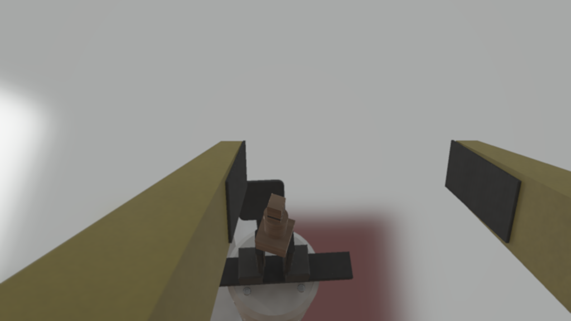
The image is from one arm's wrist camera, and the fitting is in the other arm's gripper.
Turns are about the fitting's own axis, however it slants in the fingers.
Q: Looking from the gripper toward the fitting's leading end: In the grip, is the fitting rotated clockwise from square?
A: no

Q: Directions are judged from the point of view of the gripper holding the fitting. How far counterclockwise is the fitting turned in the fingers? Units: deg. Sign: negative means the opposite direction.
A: 21
